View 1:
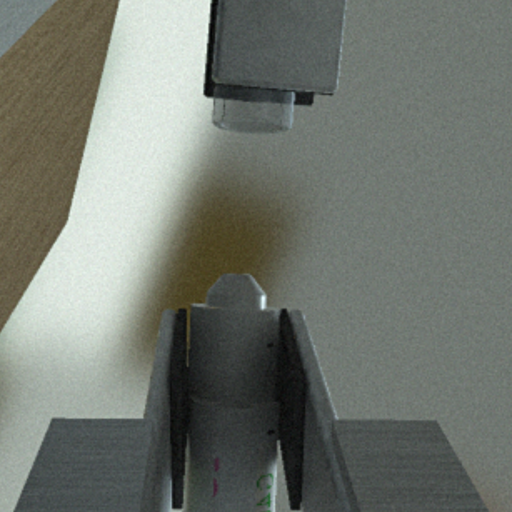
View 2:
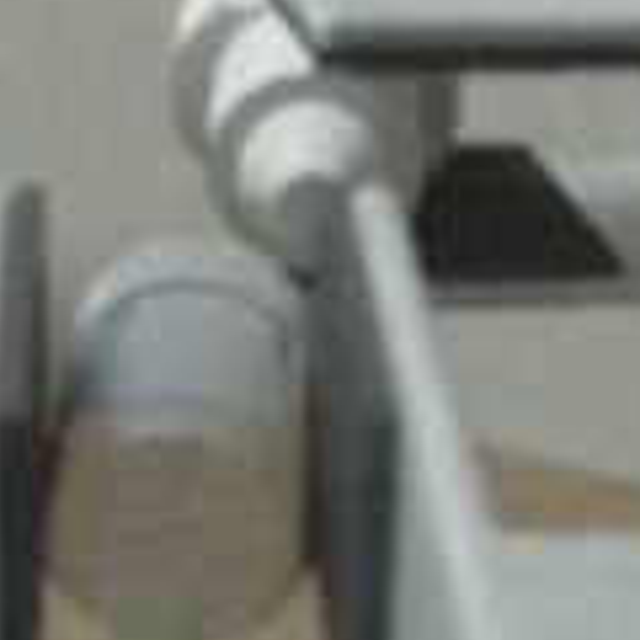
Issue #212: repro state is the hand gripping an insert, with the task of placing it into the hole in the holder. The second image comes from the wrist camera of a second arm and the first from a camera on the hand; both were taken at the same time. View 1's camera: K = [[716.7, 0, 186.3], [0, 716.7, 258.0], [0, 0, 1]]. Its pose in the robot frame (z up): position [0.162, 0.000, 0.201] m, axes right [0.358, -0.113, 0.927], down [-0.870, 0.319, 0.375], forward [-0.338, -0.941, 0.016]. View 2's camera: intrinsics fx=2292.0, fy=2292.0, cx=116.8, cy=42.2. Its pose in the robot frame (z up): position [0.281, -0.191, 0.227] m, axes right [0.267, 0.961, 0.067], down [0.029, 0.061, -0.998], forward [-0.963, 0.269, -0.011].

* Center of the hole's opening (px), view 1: (251, 126)
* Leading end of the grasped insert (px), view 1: (237, 274)
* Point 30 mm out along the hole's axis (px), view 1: (239, 276)
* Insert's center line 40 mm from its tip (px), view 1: (227, 483)
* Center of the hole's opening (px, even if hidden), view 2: (197, 348)
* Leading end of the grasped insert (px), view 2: (311, 202)
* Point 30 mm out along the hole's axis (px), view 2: (219, 179)
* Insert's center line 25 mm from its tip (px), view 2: (316, 87)
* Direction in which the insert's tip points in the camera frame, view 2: [-0.10, 0.34, -0.94]
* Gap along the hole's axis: 29.5 mm
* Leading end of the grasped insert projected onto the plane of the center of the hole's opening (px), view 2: (306, 373)
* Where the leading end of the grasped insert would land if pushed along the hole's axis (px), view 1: (249, 119)
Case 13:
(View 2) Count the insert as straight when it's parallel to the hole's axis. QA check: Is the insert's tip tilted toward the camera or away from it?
The tip is tilted 2° away from the camera.
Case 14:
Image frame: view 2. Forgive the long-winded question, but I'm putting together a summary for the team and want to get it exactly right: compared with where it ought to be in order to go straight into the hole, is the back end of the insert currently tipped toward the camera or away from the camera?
Toward
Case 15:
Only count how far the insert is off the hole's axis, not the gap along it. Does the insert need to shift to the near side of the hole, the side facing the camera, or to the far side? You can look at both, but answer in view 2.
near
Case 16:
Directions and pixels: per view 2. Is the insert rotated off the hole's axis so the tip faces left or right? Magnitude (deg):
0 degrees
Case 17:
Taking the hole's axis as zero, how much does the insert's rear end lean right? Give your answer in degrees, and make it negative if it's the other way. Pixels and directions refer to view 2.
0
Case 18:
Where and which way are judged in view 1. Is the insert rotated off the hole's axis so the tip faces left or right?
Left
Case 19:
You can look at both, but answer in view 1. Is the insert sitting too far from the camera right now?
No
